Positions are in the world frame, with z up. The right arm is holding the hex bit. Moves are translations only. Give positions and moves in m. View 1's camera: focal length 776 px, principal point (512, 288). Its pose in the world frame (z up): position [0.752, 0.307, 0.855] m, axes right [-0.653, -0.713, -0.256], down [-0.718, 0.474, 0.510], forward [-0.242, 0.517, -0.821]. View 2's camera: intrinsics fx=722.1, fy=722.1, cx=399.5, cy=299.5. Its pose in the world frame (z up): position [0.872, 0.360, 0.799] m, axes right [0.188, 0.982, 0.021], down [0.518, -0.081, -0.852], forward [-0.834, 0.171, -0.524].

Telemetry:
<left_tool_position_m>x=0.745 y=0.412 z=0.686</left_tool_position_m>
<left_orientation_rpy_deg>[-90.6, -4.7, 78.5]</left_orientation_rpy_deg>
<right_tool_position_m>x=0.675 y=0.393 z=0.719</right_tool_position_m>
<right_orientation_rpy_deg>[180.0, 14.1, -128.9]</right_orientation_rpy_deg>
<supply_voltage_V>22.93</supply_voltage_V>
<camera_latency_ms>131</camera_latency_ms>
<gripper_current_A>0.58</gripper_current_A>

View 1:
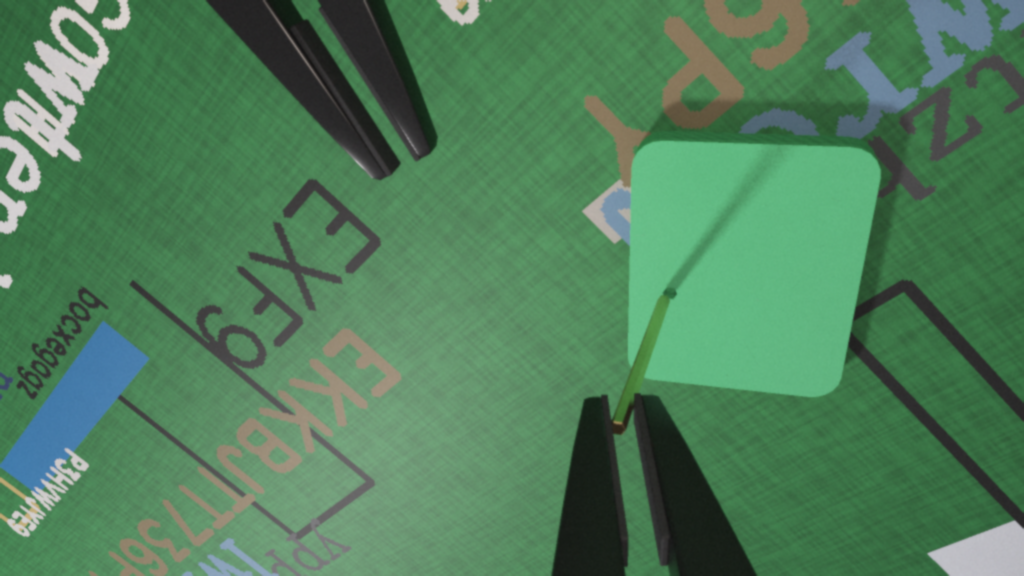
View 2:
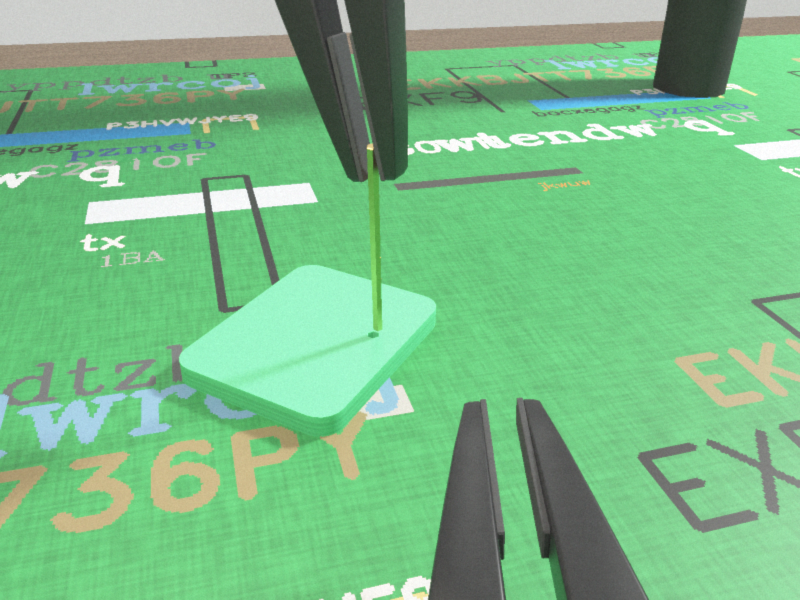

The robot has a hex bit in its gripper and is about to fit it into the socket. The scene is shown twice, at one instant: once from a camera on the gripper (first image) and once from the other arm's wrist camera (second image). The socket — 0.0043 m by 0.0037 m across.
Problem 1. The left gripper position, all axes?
x=0.745 y=0.412 z=0.686

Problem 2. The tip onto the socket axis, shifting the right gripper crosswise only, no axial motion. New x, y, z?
x=0.675 y=0.391 z=0.719
